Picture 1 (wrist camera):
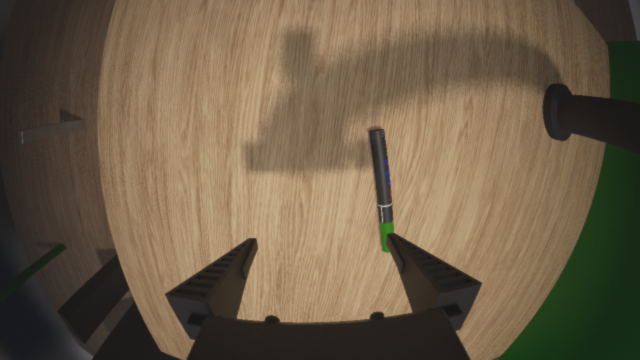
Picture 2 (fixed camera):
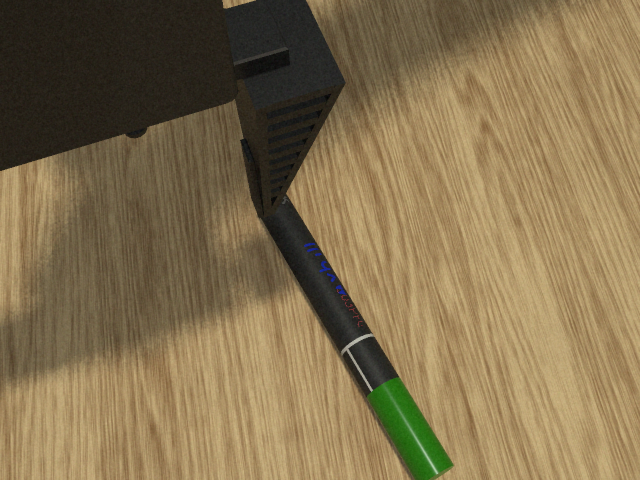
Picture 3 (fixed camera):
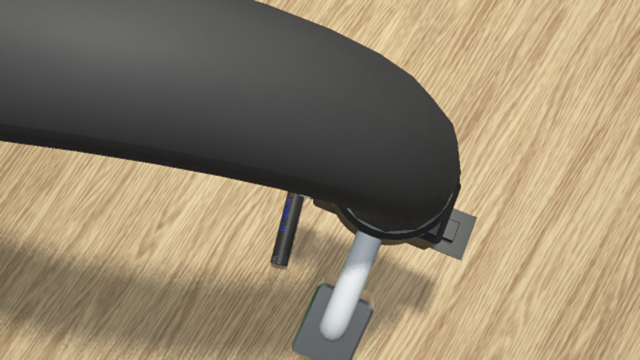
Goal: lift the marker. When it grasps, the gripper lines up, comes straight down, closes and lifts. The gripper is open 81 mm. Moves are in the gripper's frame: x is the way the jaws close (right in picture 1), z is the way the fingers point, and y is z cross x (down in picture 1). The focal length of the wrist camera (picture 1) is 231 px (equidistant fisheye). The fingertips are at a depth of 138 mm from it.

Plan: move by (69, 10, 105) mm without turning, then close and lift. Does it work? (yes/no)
yes

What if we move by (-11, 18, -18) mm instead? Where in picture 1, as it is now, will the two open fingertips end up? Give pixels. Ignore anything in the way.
(238, 282) and (372, 280)

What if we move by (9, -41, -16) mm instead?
(257, 188) and (417, 182)

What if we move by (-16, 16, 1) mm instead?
(239, 261) and (360, 260)

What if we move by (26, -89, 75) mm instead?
(299, 98) and (393, 98)
